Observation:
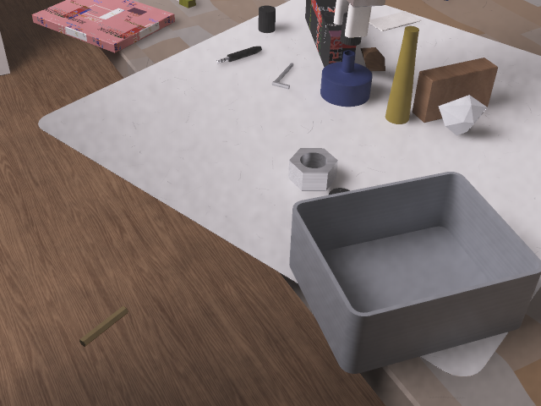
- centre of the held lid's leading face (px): [350, 41]
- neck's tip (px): [349, 53]
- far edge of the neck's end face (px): [349, 50]
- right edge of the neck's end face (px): [355, 53]
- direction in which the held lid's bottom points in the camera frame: [-0.07, 0.78, 0.62]
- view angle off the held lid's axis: 66°
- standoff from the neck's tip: 0.012 m
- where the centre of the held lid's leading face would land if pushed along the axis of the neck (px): [349, 53]
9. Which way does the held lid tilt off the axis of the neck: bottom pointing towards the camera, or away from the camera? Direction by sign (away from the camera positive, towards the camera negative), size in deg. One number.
-1
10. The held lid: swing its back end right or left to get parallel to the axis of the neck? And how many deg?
left, 2°
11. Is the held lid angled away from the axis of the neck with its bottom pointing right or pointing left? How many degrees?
left, 2°
